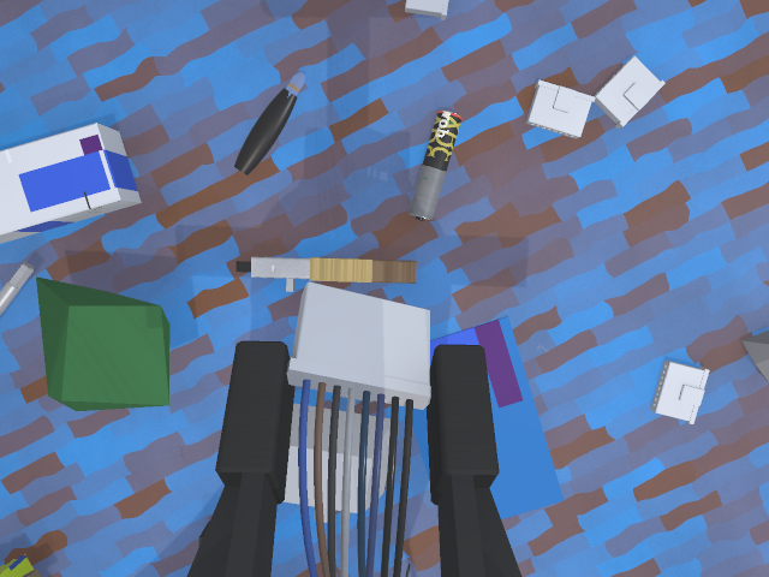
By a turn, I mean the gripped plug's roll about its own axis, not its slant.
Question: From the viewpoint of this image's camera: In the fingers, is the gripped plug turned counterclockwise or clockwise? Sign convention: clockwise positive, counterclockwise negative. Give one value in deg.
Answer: +17
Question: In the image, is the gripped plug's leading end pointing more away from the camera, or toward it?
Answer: away
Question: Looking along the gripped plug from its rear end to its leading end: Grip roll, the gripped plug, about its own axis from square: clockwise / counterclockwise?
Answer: clockwise
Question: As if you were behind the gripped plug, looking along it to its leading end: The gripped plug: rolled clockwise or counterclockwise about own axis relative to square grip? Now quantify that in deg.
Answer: clockwise, 17 deg
